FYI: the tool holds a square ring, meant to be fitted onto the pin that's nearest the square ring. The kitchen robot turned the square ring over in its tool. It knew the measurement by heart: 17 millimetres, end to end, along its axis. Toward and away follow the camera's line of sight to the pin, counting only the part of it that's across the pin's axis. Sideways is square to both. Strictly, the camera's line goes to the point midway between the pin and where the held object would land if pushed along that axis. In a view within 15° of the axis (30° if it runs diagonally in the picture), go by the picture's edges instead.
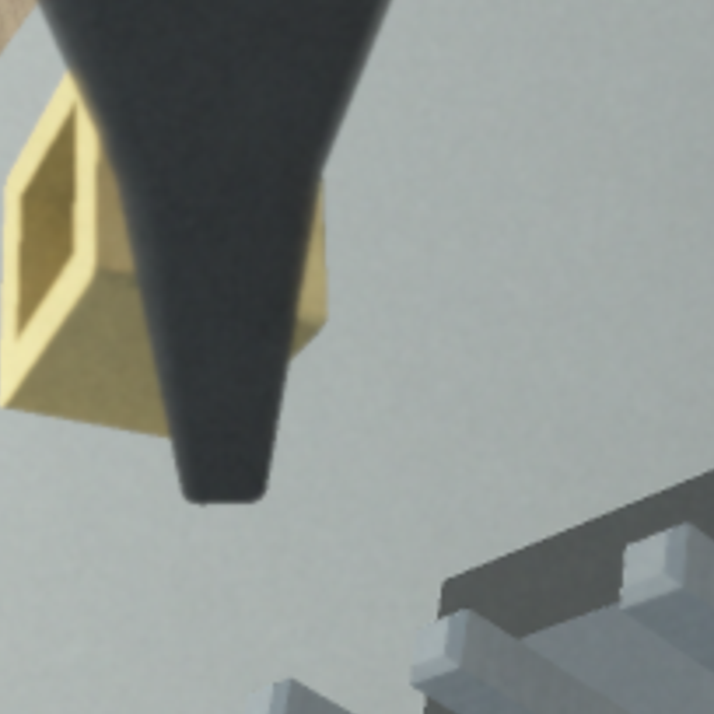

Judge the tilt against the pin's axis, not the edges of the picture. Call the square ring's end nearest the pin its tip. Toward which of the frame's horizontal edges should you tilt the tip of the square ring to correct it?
Toward the bottom edge

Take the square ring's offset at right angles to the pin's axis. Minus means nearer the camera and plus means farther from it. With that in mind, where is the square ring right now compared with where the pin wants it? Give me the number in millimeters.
+1.3 mm

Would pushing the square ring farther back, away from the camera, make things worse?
Yes

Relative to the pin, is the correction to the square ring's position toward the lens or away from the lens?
Toward the lens

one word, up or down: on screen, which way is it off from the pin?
up

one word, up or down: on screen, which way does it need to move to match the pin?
down
